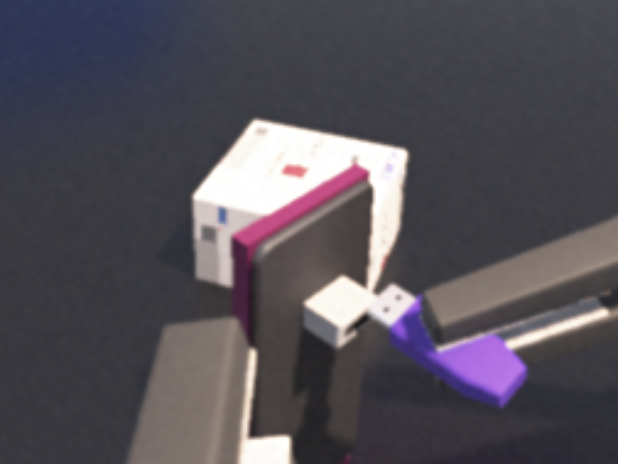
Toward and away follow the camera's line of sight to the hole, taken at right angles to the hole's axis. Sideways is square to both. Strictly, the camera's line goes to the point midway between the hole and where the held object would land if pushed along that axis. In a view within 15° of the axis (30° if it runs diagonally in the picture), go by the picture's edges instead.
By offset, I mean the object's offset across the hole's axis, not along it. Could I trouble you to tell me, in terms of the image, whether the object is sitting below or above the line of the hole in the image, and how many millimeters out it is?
Above, 6.1 mm

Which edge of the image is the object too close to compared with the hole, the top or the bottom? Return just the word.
top

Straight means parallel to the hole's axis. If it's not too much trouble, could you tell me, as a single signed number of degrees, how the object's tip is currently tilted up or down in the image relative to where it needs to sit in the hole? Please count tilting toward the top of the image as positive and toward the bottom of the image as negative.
+2°

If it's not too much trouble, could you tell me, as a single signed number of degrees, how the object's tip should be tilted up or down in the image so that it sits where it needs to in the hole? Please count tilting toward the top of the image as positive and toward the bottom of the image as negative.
-2°

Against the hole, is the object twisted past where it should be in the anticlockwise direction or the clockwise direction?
anticlockwise

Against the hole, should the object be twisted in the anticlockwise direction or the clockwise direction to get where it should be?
clockwise
